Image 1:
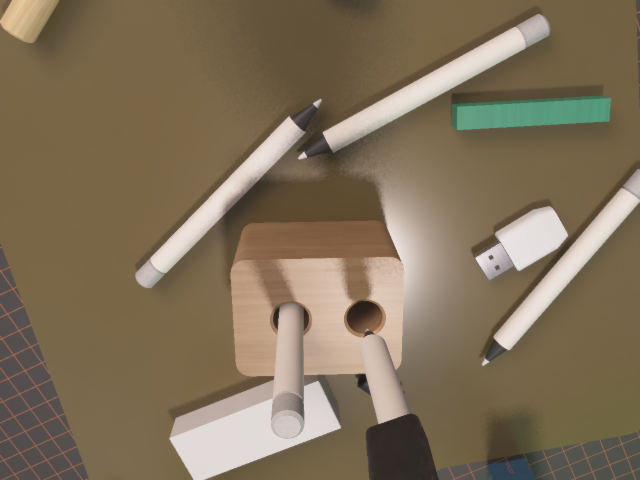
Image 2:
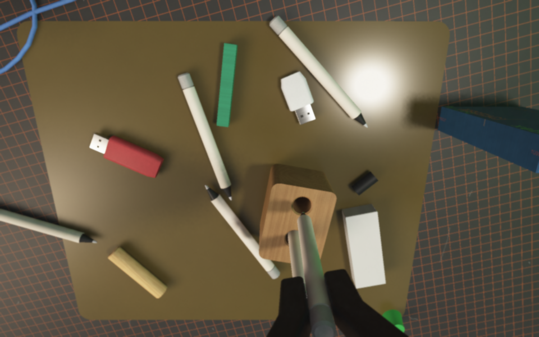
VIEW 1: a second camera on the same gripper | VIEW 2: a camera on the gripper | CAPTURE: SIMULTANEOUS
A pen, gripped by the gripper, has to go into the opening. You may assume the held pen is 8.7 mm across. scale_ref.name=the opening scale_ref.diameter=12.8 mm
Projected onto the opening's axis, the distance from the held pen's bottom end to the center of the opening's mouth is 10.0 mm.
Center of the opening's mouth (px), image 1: [364, 318]
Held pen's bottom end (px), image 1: [367, 329]
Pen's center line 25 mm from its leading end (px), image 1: [378, 364]
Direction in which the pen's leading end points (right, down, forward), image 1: [-0.06, -0.28, 0.96]
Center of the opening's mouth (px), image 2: [302, 205]
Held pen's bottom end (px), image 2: [302, 212]
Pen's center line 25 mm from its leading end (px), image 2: [305, 230]
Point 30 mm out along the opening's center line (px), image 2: [307, 227]
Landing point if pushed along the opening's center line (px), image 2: [301, 205]
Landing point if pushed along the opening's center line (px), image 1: [364, 317]
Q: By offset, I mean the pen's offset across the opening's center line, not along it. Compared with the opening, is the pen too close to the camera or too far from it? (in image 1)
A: Too close
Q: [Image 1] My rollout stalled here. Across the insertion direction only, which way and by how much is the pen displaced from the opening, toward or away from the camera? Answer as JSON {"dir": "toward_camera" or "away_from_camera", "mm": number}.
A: {"dir": "toward_camera", "mm": 0.7}
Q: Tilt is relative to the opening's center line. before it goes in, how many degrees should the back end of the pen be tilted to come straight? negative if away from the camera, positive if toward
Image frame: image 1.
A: -2°
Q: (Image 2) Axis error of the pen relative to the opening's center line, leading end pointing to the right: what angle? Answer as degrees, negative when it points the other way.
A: 1
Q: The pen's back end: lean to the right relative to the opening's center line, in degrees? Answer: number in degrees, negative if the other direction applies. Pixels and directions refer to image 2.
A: -1
